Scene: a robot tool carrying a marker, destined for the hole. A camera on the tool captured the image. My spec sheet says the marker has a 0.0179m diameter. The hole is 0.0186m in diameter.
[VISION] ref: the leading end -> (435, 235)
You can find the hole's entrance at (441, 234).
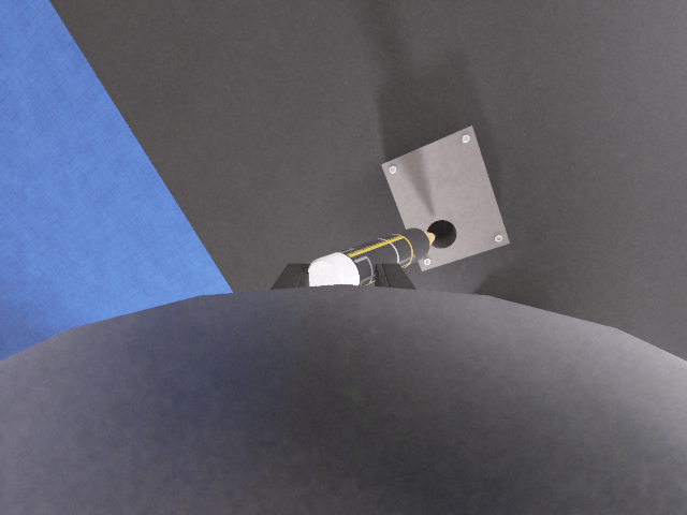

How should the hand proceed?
Swing the marker's back end 23.9° right, pivoting on its leading end. Shift the marker 4.3 mm right and 0.9 mm toward the bottom of the picture. Then slide it straight in.
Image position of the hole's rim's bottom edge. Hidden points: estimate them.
(440, 248)
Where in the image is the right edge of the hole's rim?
(456, 235)
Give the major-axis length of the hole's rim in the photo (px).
30
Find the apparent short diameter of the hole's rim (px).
28
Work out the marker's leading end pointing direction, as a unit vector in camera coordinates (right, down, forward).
[0.58, -0.21, 0.78]
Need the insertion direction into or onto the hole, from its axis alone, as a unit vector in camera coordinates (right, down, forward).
[0.21, -0.28, 0.94]
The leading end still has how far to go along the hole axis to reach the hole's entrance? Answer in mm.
Hard to tell from nearly end-on: probably 0 to 15 mm. A look from the side would help.
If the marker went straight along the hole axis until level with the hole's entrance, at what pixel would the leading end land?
(434, 232)
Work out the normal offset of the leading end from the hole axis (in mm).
4.4
